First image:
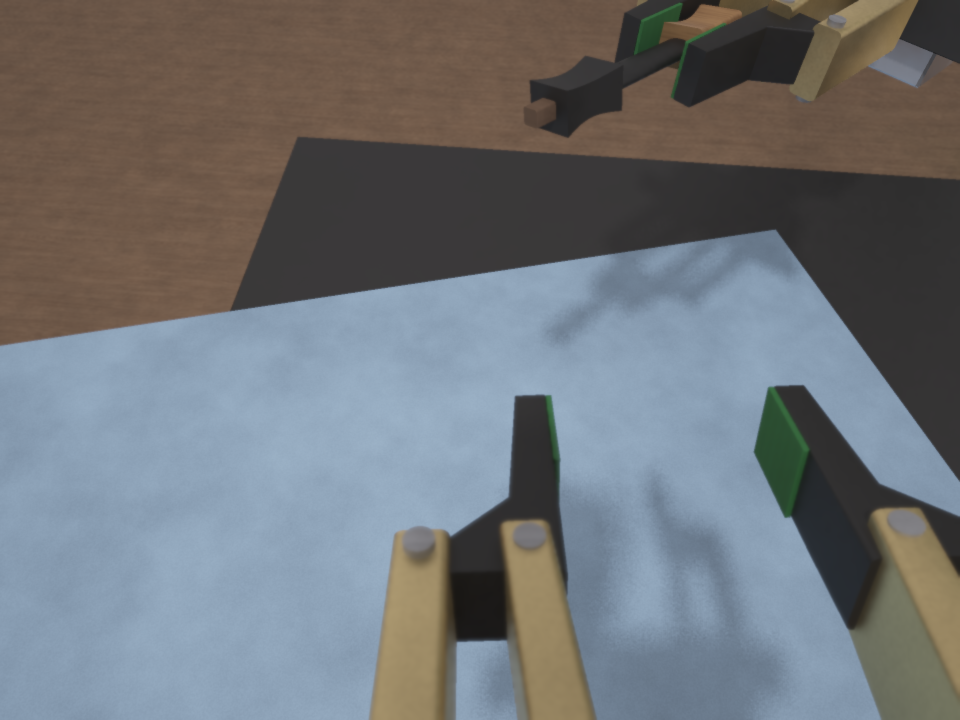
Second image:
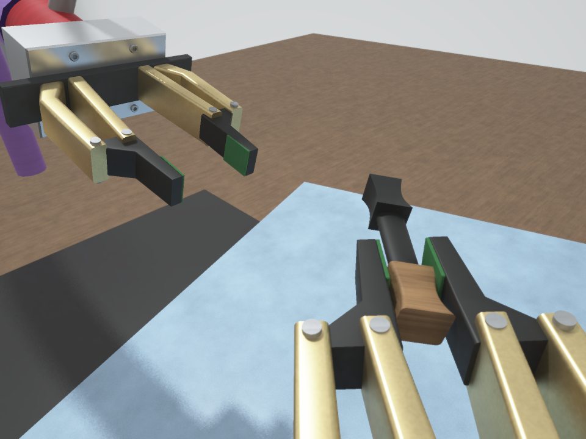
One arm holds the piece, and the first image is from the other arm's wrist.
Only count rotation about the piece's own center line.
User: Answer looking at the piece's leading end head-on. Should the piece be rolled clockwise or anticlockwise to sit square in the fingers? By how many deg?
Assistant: Clockwise, 13 deg

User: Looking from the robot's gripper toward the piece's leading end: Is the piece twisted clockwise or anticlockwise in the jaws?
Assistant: Clockwise

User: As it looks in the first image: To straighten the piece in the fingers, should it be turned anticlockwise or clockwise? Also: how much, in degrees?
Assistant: Clockwise, 13 deg
